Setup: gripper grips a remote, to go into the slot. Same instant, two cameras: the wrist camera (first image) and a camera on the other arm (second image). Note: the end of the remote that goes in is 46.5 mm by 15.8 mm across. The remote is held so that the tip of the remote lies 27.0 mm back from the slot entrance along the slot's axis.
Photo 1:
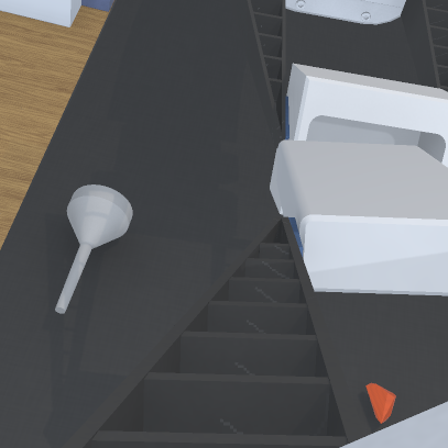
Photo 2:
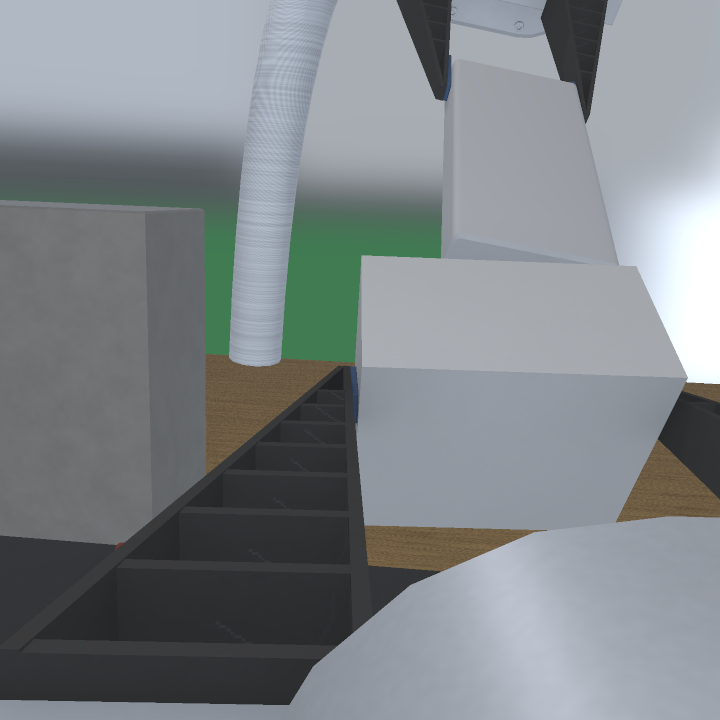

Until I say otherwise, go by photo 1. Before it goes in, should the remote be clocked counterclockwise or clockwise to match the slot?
clockwise
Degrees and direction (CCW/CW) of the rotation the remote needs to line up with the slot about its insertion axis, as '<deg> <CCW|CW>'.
7.2 CW
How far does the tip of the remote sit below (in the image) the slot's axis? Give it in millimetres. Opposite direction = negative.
-2.1
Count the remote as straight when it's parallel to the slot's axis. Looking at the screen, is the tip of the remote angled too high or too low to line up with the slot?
Too low
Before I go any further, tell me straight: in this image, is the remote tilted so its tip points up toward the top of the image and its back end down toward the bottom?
No
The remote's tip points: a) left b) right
b
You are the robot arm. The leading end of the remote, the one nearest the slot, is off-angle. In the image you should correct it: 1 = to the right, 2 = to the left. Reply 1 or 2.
2
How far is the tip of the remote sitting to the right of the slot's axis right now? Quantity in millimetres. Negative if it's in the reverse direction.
-15.3
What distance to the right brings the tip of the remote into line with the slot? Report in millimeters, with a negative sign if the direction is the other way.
15.3
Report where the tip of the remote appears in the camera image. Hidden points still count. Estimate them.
(348, 166)
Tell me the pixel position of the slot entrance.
(374, 152)
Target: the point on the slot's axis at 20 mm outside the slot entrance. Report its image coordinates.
(388, 165)
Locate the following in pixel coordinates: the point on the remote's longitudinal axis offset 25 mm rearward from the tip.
(359, 180)
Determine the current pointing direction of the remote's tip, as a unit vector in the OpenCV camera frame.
[-0.04, -0.22, 0.97]
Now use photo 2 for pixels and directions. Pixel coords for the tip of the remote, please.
(529, 273)
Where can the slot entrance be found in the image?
(485, 334)
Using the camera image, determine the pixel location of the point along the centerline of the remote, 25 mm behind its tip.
(523, 218)
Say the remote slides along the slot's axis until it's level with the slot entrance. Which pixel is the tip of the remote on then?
(547, 339)
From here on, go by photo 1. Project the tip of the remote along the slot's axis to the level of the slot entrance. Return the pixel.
(333, 147)
